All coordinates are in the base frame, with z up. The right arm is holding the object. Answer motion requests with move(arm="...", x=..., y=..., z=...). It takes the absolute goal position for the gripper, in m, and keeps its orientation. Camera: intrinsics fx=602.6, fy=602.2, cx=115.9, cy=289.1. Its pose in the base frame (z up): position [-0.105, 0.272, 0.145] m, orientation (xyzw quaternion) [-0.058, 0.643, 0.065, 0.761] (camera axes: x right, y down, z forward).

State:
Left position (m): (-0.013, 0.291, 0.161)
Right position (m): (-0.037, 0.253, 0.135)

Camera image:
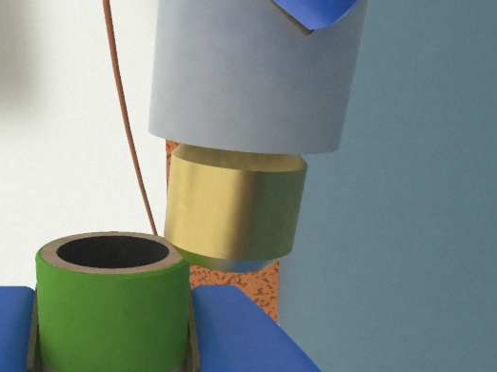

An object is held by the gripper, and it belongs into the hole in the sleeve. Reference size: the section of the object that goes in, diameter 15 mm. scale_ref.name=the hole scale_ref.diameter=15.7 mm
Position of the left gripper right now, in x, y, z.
(-0.013, 0.291, 0.161)
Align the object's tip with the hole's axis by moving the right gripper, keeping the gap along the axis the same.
move(arm="right", x=-0.028, y=0.250, z=0.150)
